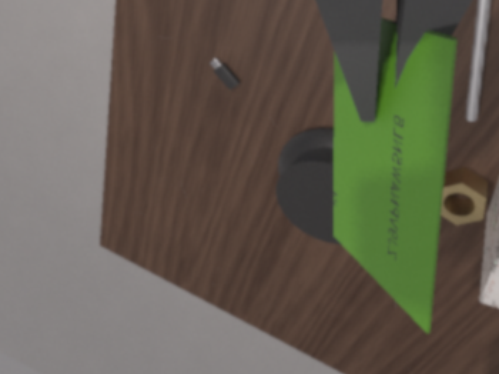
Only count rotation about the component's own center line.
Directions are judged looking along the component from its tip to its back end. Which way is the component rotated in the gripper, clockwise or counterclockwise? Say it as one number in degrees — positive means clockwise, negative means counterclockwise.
31

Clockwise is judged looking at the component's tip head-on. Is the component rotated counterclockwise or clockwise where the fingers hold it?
Clockwise

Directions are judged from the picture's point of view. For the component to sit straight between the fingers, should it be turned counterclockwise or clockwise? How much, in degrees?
31 deg clockwise

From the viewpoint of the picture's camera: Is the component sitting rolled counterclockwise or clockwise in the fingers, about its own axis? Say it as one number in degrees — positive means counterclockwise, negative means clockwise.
31

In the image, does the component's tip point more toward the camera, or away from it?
Away
